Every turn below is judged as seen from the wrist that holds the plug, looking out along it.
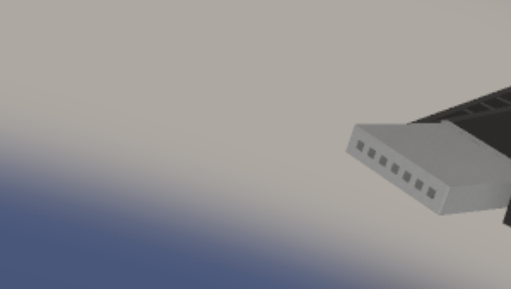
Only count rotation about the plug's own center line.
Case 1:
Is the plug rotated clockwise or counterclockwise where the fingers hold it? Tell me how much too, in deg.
4° counterclockwise

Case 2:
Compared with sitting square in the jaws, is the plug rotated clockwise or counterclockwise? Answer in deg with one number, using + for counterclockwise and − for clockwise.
4
